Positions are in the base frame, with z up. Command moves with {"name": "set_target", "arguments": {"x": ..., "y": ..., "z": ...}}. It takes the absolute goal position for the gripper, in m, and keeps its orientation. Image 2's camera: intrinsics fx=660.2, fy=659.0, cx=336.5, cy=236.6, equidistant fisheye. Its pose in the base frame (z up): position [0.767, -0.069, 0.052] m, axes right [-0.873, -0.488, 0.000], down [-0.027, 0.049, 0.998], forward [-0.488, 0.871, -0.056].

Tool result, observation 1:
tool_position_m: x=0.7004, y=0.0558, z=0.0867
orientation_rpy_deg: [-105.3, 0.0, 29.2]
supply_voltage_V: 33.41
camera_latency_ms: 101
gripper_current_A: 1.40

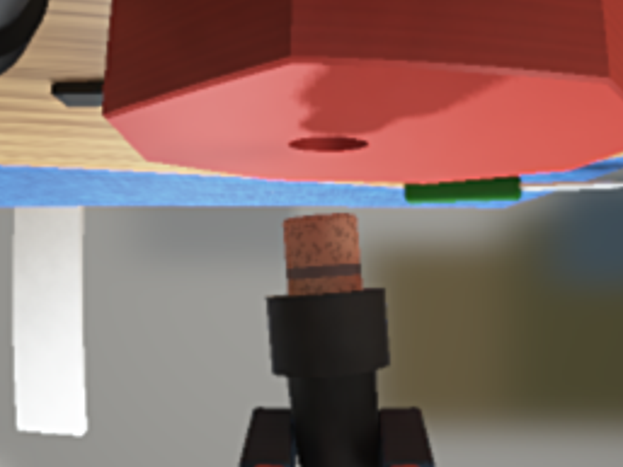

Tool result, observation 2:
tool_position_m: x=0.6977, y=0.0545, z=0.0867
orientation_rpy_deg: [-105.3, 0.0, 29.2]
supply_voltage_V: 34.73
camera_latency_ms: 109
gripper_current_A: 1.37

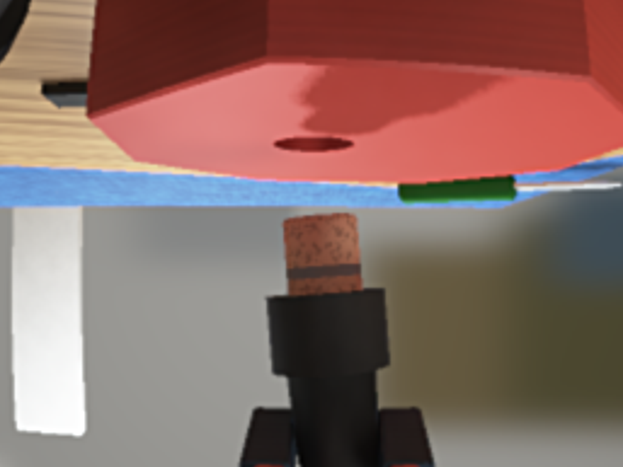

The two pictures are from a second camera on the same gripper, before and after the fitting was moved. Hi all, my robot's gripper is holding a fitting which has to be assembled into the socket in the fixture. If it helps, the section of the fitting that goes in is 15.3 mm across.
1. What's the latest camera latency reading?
109 ms
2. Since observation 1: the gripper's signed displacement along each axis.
x=-0.0027, y=-0.0013, z=0.0000
